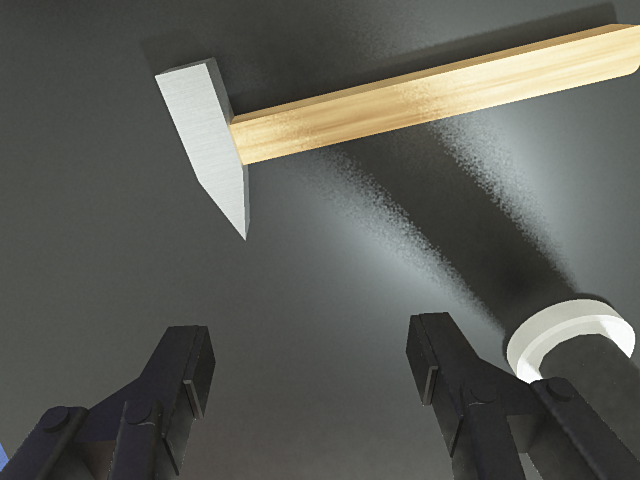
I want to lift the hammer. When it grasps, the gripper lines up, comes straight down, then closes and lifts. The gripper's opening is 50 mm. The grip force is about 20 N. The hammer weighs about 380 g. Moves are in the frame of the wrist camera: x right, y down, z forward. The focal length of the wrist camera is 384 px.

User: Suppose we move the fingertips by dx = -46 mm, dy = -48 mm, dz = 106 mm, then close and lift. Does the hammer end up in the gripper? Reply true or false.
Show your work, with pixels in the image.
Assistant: Open fingertips: [181, 199] and [275, 196]
Their height above the table: 26 mm
Way in: clear.
Between the pads: nothing. They close 2 mm short of it.
Answer: false

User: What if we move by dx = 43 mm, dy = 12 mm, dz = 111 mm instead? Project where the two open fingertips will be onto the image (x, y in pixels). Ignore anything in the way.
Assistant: [349, 311] and [440, 306]

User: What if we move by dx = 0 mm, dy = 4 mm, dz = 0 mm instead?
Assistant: [212, 360] and [407, 349]

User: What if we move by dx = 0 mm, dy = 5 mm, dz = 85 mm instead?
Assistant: [262, 306] and [367, 300]

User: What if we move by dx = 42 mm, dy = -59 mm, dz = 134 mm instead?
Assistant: [344, 185] and [426, 182]
